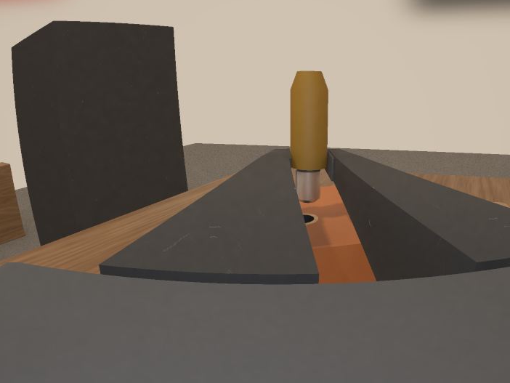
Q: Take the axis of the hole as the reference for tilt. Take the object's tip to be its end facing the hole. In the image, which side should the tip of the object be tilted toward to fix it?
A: Right
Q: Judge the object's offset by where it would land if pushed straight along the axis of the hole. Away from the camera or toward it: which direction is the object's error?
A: Away from the camera.
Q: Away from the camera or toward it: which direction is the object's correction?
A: Toward the camera.
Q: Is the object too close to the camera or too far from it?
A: Too far
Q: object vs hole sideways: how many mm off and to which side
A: 2.8 mm, right
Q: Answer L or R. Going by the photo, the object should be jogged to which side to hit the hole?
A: L
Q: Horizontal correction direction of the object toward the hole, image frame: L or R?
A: L
